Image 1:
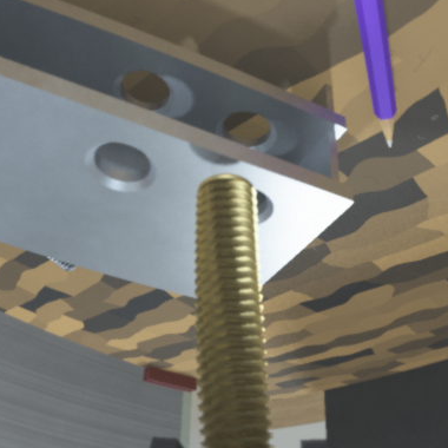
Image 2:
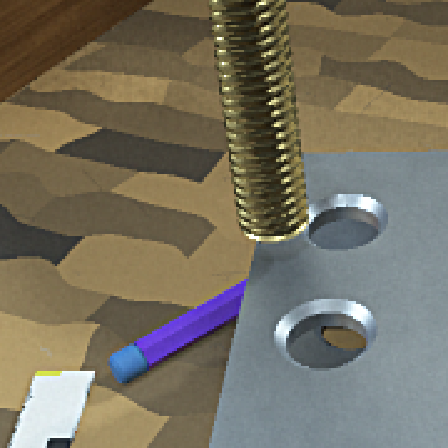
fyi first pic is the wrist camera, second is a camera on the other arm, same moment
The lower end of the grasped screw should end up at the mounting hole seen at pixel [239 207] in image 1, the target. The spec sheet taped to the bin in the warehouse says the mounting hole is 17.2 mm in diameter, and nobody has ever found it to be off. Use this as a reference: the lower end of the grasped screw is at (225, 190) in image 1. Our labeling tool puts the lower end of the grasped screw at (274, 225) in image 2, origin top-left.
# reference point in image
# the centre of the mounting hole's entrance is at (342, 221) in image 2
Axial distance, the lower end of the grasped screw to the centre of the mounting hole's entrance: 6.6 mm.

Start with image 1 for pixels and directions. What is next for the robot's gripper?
Swing the grasped screw's back end 5° left, pivoting on its tip. Shift the grasped screw 4.2 mm right and 16.3 mm away from the camera. Then push it straight in.
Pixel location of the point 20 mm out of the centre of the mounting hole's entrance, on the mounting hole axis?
(234, 265)
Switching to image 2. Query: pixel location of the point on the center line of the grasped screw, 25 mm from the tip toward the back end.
(261, 124)
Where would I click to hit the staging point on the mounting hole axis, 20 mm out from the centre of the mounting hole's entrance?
(335, 149)
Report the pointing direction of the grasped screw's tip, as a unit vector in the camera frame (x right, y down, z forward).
[0.03, 0.81, 0.59]
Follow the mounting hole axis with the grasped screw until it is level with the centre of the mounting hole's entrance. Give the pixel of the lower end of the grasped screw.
(278, 248)
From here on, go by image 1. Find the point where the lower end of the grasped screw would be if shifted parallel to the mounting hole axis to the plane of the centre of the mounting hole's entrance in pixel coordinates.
(228, 171)
